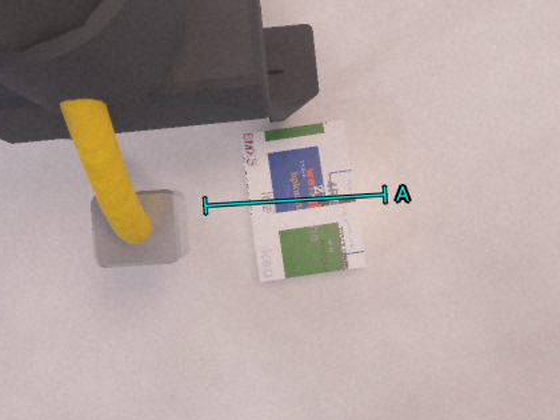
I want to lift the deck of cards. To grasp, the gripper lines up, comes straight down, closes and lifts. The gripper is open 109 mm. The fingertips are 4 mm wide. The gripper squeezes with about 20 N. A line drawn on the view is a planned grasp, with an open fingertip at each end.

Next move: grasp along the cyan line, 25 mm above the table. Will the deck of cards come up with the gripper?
No.
